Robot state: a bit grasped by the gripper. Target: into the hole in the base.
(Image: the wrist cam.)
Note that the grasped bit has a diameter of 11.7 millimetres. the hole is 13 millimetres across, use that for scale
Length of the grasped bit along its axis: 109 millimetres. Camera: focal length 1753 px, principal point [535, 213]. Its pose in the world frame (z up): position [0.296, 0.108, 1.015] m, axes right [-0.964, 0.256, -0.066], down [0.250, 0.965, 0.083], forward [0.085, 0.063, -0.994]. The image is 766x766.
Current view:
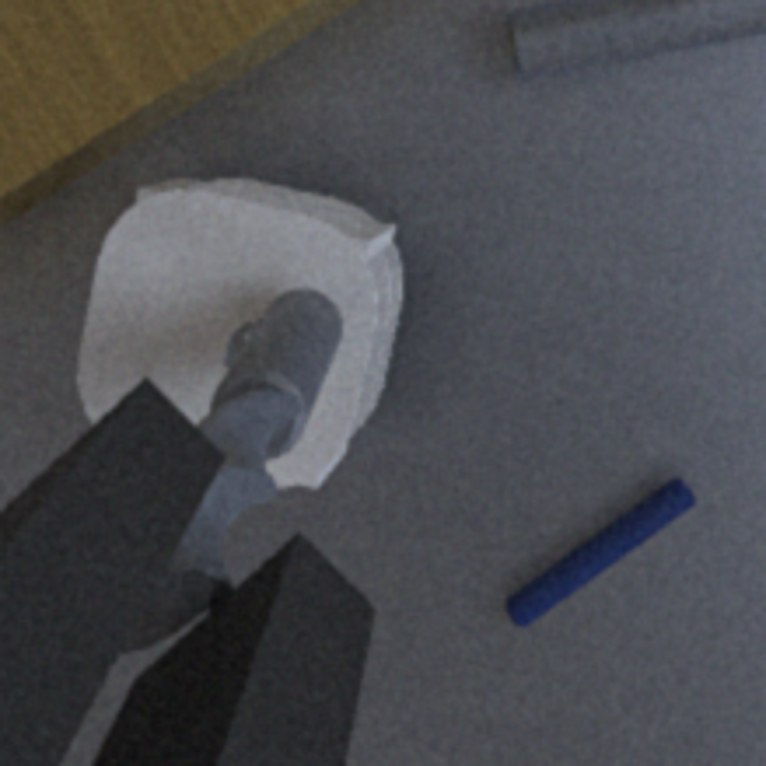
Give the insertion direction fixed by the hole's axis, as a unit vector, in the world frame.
[0.00, 0.00, -1.00]
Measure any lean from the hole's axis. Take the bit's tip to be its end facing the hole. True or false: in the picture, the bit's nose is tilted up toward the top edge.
True
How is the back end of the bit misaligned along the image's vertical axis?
Tilted down
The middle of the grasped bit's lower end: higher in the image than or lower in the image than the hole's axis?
Higher
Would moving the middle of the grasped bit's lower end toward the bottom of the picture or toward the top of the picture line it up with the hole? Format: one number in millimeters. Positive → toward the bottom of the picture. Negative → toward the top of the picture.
6
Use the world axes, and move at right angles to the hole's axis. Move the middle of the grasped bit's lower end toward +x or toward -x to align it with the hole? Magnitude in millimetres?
+x, 8 mm
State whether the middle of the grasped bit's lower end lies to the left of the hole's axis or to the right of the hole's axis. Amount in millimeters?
Right, 7 mm
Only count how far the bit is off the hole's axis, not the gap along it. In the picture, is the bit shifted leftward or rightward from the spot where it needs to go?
It's shifted rightward.
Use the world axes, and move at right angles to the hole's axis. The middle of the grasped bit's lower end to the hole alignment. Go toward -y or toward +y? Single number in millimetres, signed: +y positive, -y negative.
4
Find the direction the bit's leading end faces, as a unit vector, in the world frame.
[0.06, -0.10, -0.99]
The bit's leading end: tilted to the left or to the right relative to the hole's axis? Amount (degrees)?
Left, 5°
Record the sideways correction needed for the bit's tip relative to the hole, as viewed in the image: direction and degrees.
Right, 5°
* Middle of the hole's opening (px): [265, 361]
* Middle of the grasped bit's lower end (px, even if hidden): [304, 325]
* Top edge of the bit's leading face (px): [303, 294]
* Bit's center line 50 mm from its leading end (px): [255, 419]
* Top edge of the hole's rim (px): [265, 318]
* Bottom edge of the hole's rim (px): [266, 404]
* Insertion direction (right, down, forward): [0.07, -0.08, 0.99]
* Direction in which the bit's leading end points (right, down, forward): [-0.01, -0.16, 0.99]
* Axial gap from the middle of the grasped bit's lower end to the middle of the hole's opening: 5 mm
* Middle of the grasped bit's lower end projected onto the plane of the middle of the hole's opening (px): [310, 320]
